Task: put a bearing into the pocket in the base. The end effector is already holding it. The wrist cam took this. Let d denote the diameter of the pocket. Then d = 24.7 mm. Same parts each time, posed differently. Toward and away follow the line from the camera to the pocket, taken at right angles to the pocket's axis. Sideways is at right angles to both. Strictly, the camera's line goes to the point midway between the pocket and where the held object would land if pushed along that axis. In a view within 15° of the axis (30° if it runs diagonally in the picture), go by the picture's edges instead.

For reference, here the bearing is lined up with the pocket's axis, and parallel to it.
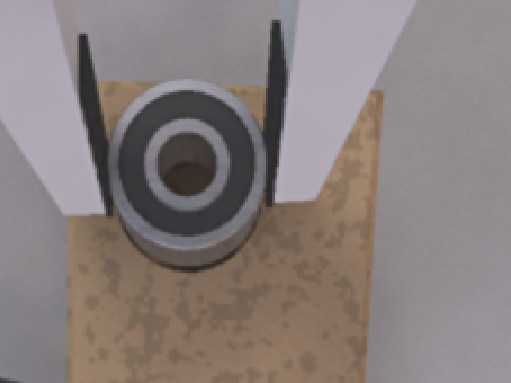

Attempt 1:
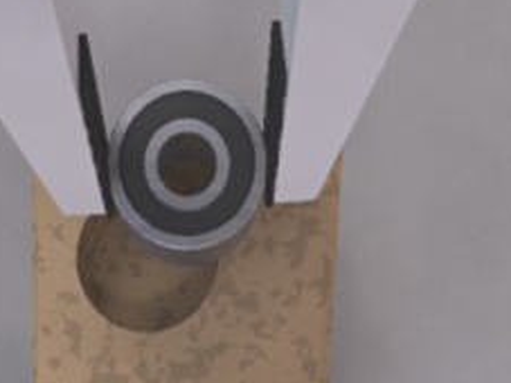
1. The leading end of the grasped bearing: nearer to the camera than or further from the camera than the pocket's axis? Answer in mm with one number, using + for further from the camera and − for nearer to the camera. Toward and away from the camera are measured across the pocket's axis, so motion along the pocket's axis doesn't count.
5.1
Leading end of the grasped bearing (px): (188, 190)
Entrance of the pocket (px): (146, 258)

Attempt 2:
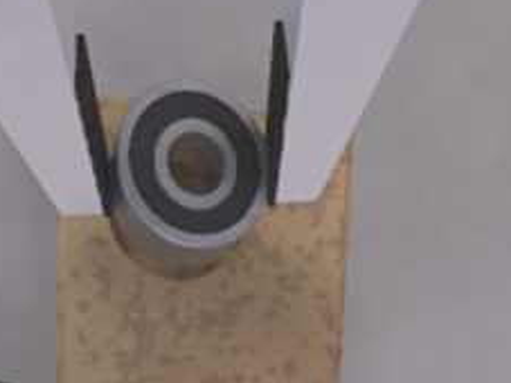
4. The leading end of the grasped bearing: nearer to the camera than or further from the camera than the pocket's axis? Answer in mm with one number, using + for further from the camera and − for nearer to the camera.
-0.1
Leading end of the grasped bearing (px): (179, 190)
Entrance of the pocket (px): (177, 208)

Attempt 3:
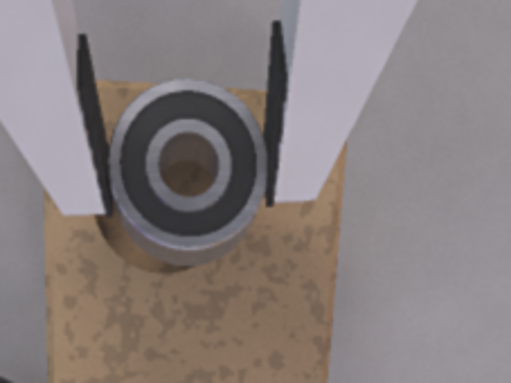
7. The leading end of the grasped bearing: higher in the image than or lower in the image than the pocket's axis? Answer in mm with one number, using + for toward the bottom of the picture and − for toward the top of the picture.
0.3
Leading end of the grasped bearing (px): (186, 190)
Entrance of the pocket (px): (162, 198)

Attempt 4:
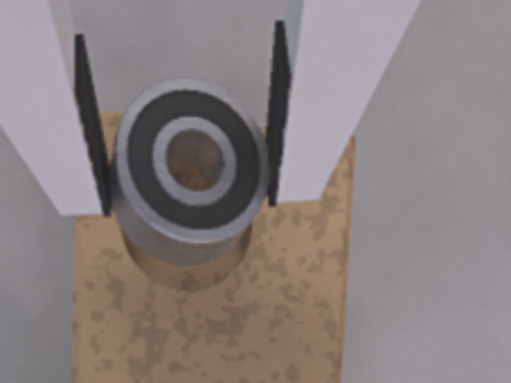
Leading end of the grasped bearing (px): (181, 191)
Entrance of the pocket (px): (186, 221)

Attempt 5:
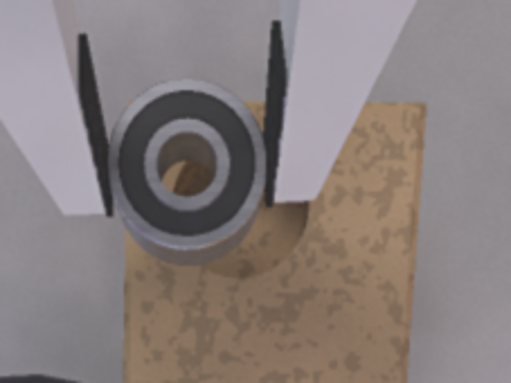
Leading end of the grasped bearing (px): (188, 190)
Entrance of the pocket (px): (239, 206)

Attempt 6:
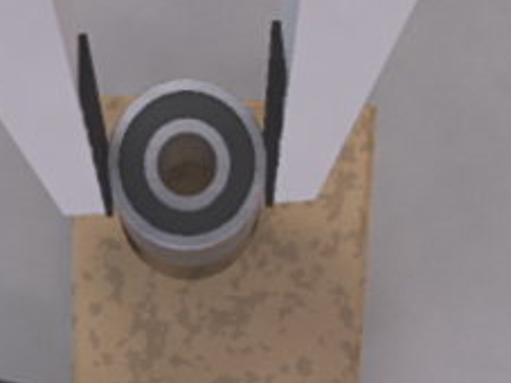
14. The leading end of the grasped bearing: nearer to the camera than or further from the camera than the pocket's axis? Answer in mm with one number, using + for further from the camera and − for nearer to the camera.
0.3
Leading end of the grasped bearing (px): (188, 190)
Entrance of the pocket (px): (189, 206)

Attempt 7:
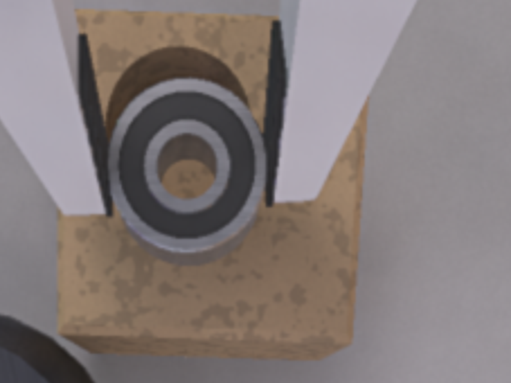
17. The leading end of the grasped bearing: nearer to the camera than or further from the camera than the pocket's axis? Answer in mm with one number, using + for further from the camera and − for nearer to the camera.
-11.6
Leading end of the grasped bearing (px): (188, 189)
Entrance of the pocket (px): (178, 126)
